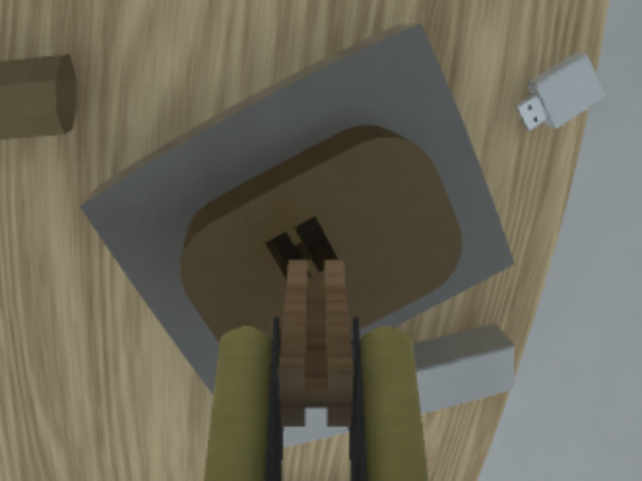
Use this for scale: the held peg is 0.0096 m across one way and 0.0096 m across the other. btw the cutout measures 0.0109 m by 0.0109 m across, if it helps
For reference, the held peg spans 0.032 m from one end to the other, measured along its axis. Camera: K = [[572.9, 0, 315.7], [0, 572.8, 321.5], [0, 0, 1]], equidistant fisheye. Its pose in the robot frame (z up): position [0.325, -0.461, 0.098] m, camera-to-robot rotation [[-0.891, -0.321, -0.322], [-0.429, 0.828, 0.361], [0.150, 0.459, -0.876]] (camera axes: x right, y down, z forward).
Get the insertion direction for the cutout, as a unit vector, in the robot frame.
[0.00, 0.00, -1.00]

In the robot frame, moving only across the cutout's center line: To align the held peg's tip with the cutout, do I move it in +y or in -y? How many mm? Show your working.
Move right ≈ -0.2 mm, along [-0.72, -0.70, 0.00]
Move away from the camera ≈ -2.5 mm, along [-0.70, 0.72, 0.00]
y: -0.2 × -0.7 + -2.5 × 0.72 = -1.7 mm
So: 1.7 mm -y

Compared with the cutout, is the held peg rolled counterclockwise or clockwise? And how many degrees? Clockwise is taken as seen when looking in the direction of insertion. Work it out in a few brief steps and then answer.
Across its tip, its midline runs from [289, 284] to [342, 284]
Matched to the cutout, that would run from [292, 294] to [340, 273]
So it's rolled about 26° clockwise
So: 26° clockwise

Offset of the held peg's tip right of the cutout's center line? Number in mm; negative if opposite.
+0.2

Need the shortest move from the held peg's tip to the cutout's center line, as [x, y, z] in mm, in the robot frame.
[1.9, -1.6, 0.0]

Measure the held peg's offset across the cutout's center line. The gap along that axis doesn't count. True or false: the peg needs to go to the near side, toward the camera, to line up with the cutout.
True

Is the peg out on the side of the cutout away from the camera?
Yes

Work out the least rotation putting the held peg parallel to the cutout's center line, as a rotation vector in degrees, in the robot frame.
[7, -6, 0]

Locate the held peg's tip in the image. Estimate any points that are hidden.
[316, 284]

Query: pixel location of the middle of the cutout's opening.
[302, 252]

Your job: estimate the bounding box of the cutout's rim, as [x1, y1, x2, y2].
[267, 217, 337, 286]

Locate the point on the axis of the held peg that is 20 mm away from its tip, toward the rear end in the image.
[316, 347]

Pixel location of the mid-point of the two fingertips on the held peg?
[316, 357]

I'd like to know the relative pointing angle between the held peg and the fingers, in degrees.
19

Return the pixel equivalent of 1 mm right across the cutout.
5.2

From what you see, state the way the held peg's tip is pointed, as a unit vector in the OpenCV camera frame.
[0.00, -0.53, 0.85]

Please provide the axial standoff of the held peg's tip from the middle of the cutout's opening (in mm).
10.1

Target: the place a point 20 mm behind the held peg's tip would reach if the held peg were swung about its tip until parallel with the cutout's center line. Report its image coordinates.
[336, 338]

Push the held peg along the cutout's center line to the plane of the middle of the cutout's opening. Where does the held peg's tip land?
[308, 263]
